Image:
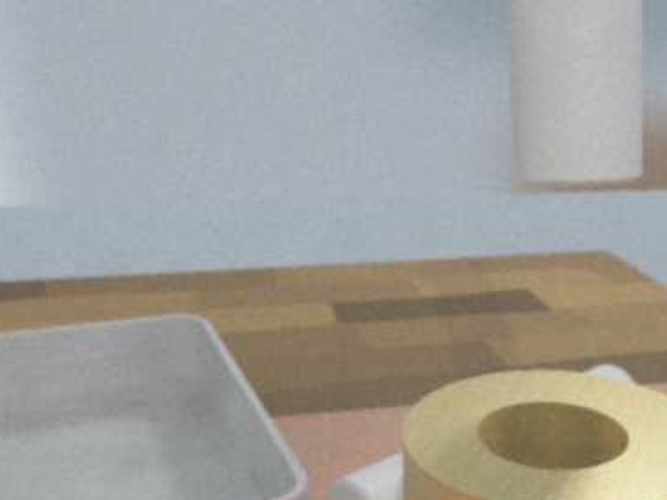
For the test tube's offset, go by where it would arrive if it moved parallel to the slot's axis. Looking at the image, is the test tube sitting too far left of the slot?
No

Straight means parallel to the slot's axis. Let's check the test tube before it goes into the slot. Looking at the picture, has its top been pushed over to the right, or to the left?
Left

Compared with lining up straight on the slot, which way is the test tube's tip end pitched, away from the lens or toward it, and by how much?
Toward the lens, 7.0°

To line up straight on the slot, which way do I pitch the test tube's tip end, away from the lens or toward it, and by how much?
Away from the lens, 7.0°

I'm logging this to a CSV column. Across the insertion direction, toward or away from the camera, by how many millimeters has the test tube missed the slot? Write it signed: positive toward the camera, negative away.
-35.2

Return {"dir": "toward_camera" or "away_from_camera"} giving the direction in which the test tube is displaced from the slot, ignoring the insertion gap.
{"dir": "away_from_camera"}
